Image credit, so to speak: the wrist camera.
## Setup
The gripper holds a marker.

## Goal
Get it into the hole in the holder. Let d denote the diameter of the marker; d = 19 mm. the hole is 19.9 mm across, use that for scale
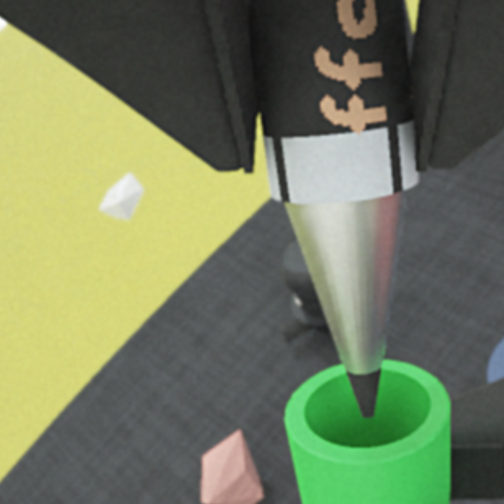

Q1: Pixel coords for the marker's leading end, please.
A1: [368, 414]
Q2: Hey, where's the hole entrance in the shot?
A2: [367, 405]
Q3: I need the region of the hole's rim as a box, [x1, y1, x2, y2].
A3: [303, 368, 430, 448]
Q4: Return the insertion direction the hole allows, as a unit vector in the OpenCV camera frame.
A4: [0.12, 0.82, 0.57]
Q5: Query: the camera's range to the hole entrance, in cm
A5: 9.8 cm
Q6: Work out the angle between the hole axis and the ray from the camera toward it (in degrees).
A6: 52
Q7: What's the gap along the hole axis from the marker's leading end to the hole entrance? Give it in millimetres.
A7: 0.2 mm
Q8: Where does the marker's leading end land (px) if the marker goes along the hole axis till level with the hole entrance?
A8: [368, 416]
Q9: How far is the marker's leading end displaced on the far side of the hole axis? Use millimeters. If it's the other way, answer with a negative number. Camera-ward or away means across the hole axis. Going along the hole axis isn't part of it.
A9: -2.6
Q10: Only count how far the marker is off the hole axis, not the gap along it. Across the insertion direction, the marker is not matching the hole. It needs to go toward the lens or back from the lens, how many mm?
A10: Back from the lens, 2.6 mm.
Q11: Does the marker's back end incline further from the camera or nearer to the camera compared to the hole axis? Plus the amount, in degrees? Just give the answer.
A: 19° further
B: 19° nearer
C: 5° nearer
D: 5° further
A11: D
